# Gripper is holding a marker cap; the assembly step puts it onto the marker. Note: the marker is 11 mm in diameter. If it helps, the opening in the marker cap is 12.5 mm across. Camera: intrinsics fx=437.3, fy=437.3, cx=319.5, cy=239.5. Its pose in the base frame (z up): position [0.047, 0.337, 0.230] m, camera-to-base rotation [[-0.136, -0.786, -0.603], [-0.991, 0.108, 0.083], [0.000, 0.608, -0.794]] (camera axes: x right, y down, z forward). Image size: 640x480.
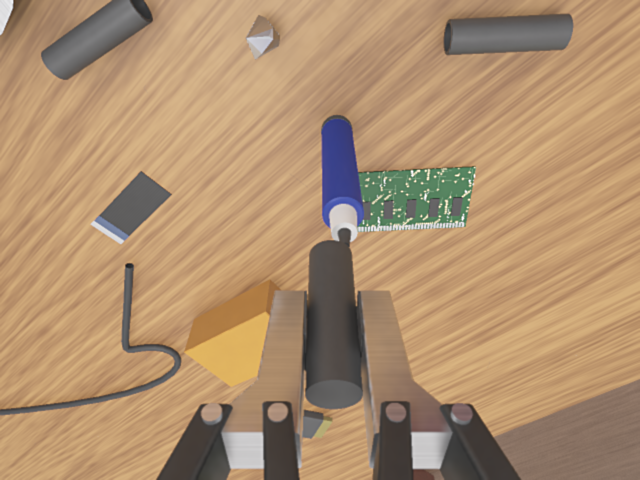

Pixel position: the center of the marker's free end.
(345, 246)

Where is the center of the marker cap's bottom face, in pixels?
(330, 255)

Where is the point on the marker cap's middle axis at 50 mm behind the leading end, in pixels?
(333, 380)

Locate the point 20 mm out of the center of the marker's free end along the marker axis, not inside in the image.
(348, 283)

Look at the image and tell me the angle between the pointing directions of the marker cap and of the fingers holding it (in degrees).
4 degrees

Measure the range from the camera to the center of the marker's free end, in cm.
16.0 cm

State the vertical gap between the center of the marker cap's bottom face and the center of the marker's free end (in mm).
3.1 mm

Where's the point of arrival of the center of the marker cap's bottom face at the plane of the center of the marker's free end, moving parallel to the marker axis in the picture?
(330, 250)

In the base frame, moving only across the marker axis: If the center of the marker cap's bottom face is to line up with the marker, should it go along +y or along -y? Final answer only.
-y

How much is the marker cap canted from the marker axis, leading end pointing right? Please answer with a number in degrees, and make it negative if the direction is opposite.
0

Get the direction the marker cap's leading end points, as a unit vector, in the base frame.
[0.08, -0.01, -1.00]

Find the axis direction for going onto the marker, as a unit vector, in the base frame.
[0.00, 0.00, -1.00]

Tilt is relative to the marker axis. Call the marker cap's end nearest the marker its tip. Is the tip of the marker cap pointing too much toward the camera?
Yes

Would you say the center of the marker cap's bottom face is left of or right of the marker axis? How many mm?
Left, 5.5 mm

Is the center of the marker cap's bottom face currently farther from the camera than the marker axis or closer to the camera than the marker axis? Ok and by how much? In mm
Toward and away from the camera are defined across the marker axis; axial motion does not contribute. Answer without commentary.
Farther, 1.5 mm

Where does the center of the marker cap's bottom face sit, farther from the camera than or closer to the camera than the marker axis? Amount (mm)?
Farther, 1.5 mm
